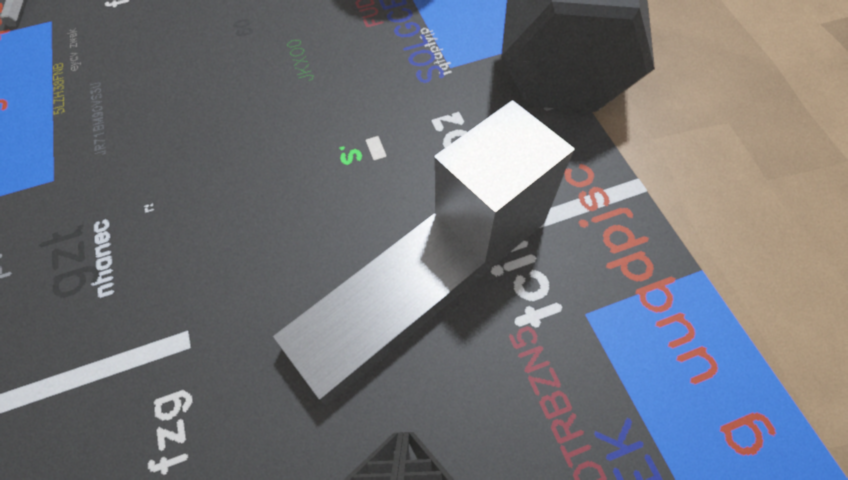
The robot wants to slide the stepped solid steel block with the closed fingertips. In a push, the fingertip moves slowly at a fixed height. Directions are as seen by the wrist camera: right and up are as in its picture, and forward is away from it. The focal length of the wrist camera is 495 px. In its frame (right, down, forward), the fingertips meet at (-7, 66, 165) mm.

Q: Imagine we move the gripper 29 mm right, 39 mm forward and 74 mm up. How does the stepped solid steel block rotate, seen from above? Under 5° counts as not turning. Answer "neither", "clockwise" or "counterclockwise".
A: neither

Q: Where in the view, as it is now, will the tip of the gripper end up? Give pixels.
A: (477, 220)
